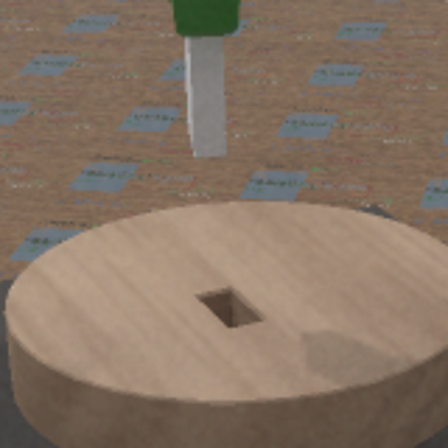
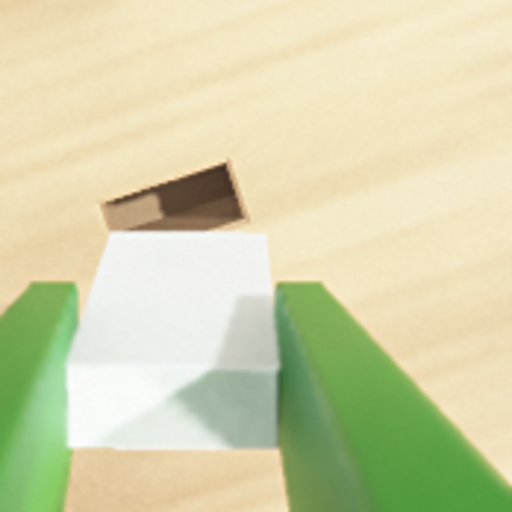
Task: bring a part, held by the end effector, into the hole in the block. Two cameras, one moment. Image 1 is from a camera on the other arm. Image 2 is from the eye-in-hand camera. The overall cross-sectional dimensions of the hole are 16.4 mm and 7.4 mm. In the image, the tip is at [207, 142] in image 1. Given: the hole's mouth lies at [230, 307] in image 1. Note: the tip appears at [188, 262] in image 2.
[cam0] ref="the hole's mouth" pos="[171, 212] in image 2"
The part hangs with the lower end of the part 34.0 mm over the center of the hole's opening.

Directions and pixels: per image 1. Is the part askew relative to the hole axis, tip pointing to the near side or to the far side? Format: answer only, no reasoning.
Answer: far side
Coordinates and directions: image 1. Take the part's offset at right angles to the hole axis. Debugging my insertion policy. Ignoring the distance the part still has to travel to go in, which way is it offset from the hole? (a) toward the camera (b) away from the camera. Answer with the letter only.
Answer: b
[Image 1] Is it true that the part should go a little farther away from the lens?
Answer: No
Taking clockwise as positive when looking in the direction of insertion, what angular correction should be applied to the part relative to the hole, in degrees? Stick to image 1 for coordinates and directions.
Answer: -18.5°
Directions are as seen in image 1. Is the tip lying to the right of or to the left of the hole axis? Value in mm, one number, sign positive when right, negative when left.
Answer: -3.3
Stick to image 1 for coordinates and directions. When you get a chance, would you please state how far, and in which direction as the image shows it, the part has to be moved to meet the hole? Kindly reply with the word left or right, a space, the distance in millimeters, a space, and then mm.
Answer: right 3.3 mm
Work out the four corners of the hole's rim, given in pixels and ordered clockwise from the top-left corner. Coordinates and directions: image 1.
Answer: [197, 295], [231, 288], [264, 319], [229, 327]
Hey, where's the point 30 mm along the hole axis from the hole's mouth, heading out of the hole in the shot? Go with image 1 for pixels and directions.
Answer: [225, 164]
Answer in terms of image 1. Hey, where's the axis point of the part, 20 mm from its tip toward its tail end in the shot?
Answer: [203, 40]
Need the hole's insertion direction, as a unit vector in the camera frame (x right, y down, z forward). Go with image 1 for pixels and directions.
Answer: [0.05, 0.87, 0.49]
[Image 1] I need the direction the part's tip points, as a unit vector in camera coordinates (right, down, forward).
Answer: [0.04, 0.85, 0.52]
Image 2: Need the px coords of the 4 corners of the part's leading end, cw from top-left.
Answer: [111, 231], [265, 232], [265, 293], [111, 291]
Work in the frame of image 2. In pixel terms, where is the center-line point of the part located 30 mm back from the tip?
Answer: [176, 368]
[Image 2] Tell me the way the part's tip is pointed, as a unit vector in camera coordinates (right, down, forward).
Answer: [0.04, -0.15, 0.99]
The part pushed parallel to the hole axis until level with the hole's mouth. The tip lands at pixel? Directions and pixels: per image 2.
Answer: [185, 187]
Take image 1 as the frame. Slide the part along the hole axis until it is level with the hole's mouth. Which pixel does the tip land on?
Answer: [213, 304]
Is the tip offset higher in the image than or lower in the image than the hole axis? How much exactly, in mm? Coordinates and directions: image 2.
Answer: higher, 3.2 mm
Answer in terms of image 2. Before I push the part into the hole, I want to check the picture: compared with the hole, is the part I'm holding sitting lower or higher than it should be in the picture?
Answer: higher
